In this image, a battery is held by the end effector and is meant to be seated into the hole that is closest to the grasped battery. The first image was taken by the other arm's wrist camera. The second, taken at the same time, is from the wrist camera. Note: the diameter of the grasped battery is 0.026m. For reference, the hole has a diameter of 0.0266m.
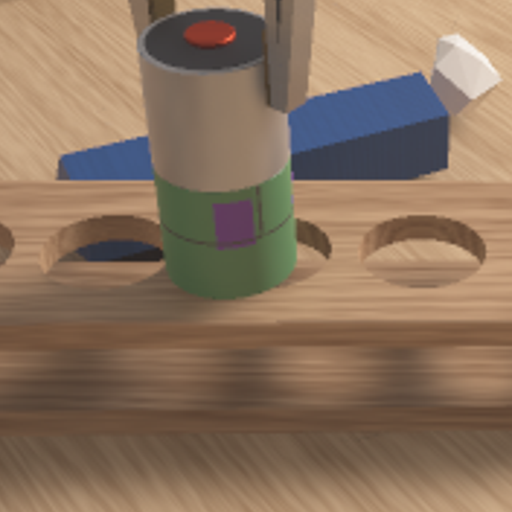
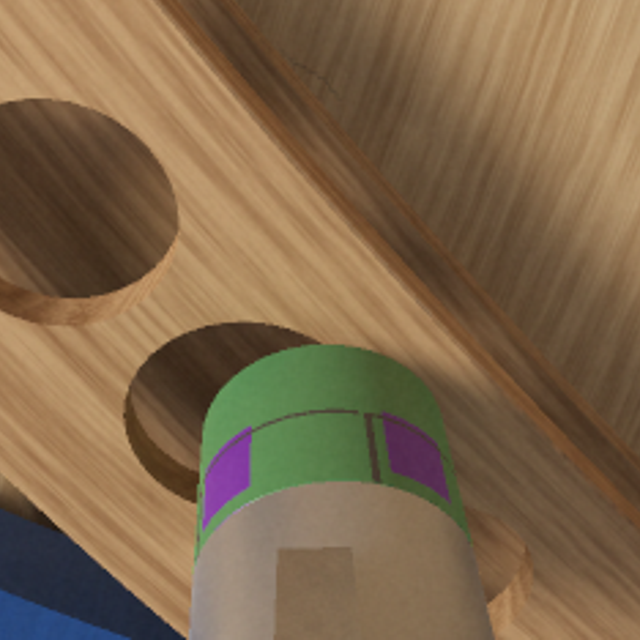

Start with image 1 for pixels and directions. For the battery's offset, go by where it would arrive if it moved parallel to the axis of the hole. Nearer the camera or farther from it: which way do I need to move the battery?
Farther from it.
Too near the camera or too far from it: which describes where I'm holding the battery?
Too near the camera.
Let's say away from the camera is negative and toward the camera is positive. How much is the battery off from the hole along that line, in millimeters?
+4.7 mm
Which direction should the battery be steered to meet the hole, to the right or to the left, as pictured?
It should be steered to the right.
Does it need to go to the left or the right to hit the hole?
right
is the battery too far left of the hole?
yes
